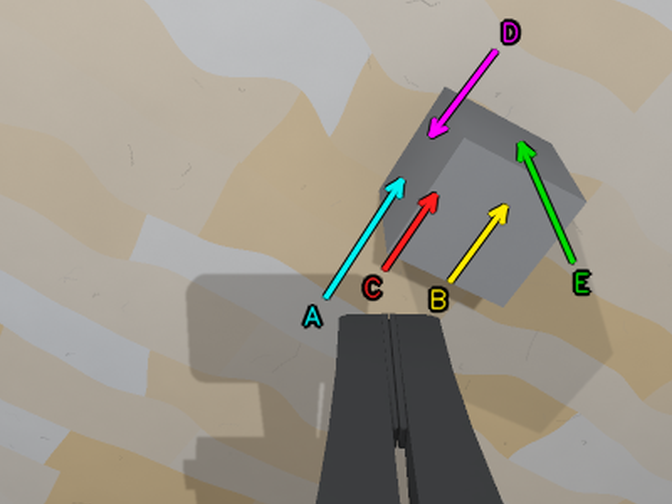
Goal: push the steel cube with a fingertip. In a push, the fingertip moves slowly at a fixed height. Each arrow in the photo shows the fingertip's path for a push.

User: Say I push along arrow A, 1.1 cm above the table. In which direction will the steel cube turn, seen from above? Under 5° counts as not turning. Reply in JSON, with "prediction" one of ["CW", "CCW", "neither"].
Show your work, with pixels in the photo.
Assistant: The push goes from (326, 296) to (401, 181).
In the photo, it goes mostly up.
The center of mass is at (473, 195). Projected to the push's height, it's at (468, 179).
The push's line passes left of the center of mass.
Pushing up, left of the center of mass, turns it clockwise.
Answer: {"prediction": "CW"}
